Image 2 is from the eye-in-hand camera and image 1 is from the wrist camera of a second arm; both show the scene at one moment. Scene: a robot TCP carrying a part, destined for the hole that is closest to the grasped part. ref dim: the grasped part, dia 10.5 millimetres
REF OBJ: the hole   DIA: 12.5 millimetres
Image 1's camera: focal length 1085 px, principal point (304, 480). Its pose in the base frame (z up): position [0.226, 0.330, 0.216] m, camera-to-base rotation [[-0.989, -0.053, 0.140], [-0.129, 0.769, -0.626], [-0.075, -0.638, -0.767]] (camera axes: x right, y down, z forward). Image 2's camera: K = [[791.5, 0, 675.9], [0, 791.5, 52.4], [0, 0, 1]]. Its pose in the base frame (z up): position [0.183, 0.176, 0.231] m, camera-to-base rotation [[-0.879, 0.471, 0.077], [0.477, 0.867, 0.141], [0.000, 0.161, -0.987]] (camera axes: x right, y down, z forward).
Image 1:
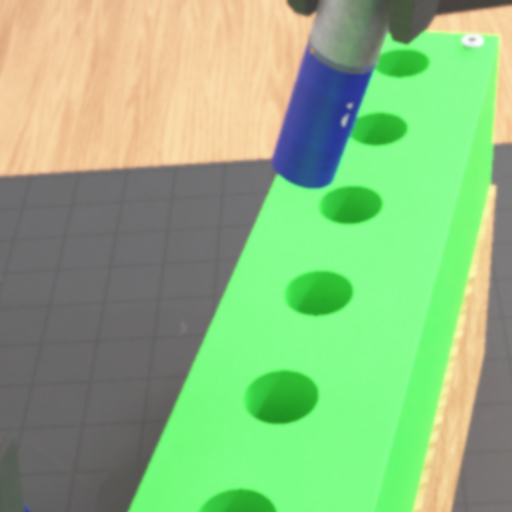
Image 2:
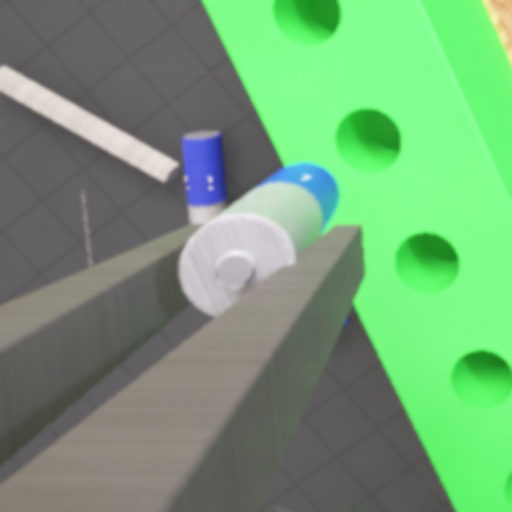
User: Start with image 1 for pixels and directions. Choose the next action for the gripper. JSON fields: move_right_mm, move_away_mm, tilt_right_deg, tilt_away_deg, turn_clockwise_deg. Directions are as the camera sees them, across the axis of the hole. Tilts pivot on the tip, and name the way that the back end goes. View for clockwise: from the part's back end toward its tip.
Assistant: {"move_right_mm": 0.9, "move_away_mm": 1.2, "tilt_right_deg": -20, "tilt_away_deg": 4, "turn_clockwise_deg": 0}
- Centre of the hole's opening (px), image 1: (318, 292)
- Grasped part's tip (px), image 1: (302, 169)
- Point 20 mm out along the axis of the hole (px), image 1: (311, 198)
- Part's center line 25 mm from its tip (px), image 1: (350, 26)
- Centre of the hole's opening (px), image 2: (368, 140)
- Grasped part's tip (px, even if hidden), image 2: (303, 196)
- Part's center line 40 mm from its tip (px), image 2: (246, 257)
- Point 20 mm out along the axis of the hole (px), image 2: (321, 174)
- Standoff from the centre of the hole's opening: 26.5 mm
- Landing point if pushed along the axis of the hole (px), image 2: (369, 148)
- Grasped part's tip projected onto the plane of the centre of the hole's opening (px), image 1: (314, 297)
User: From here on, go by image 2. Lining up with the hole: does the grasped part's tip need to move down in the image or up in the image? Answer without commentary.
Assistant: Up
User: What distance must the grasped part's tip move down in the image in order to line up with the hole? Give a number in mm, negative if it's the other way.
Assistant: -1.5
